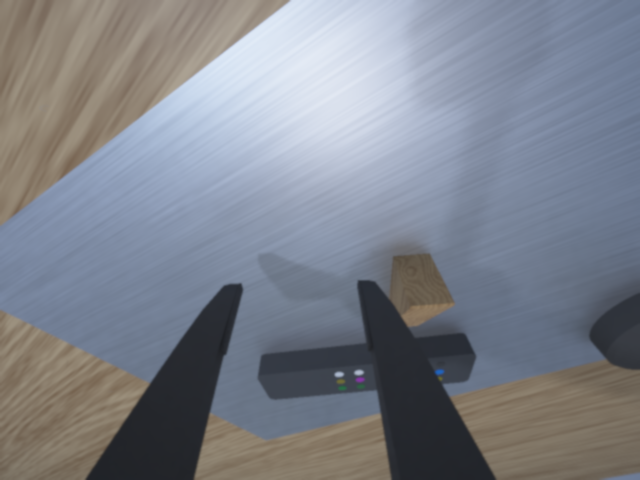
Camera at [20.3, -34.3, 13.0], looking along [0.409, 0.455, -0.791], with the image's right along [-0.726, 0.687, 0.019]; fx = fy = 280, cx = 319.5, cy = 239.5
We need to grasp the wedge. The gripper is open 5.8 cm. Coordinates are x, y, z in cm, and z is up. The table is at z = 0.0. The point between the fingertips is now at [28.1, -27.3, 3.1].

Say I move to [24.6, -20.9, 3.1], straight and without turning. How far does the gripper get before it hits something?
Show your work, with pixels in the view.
Path of the gripper's tip: [299, 284] to [425, 309]
Height above the table: 3.1 cm to 3.1 cm
After 2.2 cm, a finger hits the wedge at [419, 305].
Answer: About 2.2 cm
